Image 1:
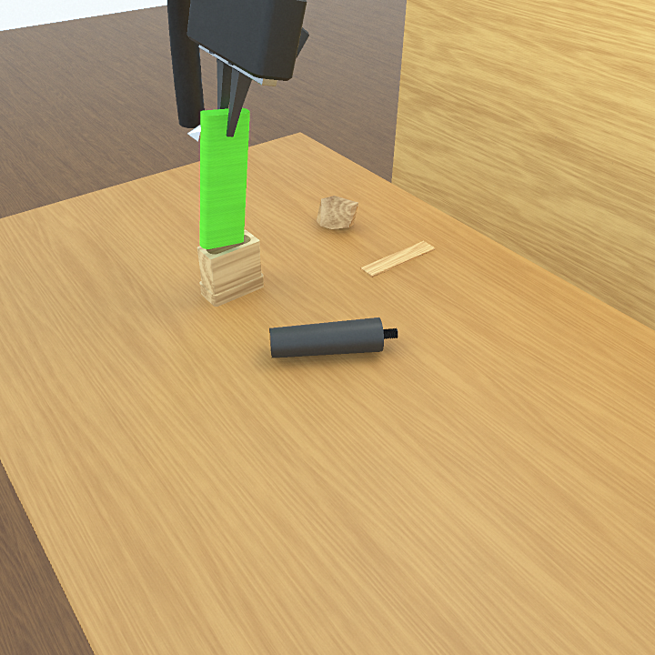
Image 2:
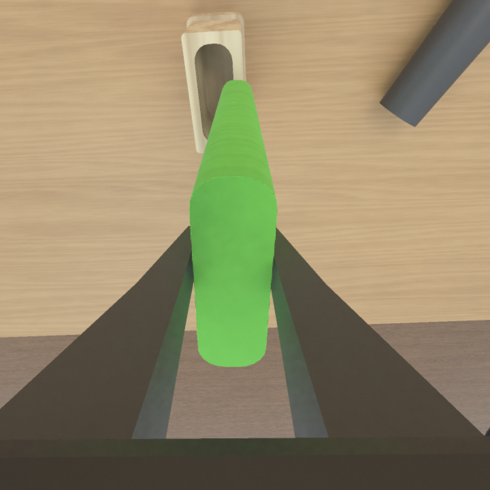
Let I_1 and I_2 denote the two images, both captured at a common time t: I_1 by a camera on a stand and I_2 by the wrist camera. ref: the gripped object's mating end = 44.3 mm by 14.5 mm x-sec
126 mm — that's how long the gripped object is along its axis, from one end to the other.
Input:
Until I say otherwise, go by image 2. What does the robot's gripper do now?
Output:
Tilt the gripped object's back end 7° farther from the camera, pivoting on its tip. Twist it 4° counterclockwise, as seen from its back end. Move the gripped object 10.7 mm left and 10.8 mm closer to the camera. Then guide it straight in.
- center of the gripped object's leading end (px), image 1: (222, 242)
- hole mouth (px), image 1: (228, 244)
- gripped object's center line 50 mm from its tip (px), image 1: (223, 194)
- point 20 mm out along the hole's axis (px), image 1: (226, 226)
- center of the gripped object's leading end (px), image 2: (236, 128)
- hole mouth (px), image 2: (216, 98)
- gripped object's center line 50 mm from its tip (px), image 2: (235, 160)
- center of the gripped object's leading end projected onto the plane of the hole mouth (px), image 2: (236, 121)
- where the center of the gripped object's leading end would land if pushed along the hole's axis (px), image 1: (223, 252)

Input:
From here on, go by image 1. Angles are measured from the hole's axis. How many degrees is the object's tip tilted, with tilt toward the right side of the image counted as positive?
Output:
-6°

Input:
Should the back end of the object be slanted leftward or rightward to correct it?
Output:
It should be slanted leftward.
